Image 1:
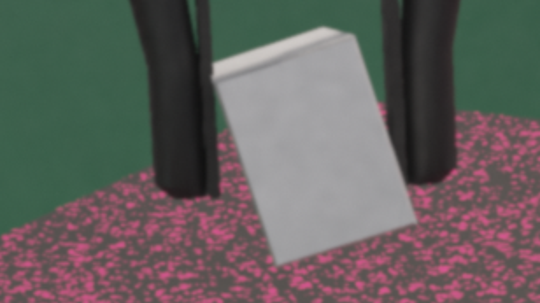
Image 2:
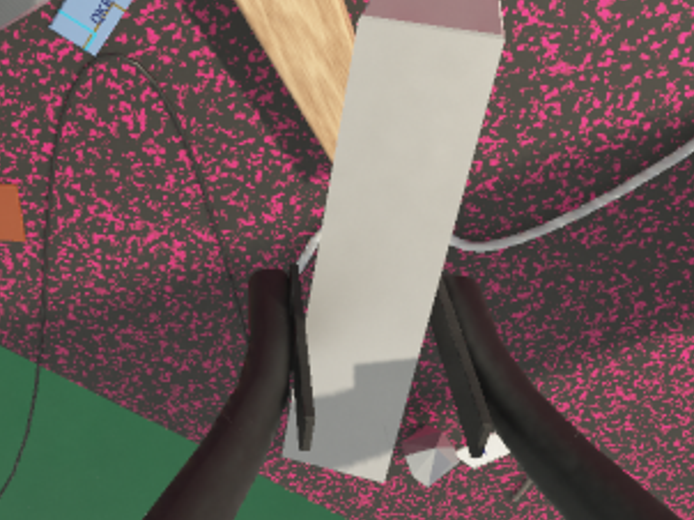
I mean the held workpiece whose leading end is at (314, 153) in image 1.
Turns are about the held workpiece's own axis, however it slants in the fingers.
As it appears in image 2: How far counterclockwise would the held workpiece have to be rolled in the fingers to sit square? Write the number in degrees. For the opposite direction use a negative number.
15
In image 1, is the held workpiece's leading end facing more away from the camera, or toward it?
toward
